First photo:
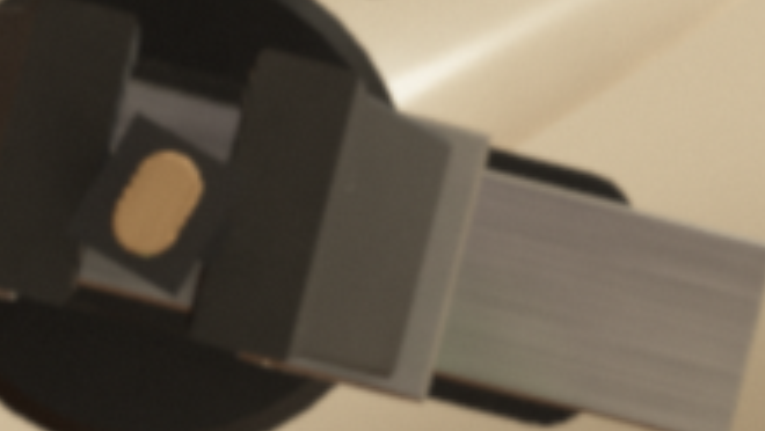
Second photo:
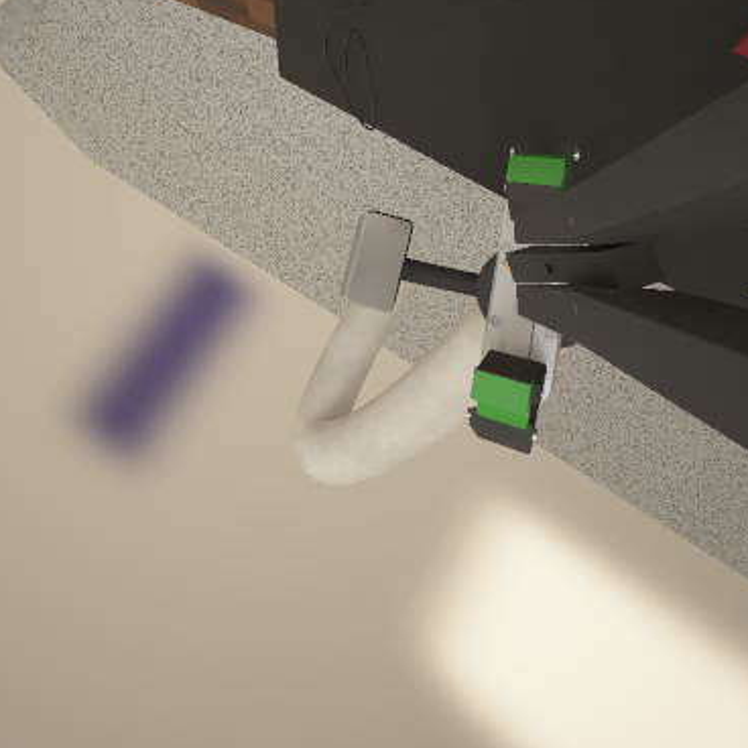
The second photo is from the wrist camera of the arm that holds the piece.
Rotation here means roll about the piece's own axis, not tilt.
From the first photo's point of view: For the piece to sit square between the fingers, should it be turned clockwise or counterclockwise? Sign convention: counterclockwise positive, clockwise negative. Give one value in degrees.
16
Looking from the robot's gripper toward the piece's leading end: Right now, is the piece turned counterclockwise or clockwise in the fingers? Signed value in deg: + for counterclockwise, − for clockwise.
16
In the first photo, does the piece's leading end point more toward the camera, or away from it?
Toward
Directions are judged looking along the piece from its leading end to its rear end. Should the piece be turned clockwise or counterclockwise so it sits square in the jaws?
Counterclockwise
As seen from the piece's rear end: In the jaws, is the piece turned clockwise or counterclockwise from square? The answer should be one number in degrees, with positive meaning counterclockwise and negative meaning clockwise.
16
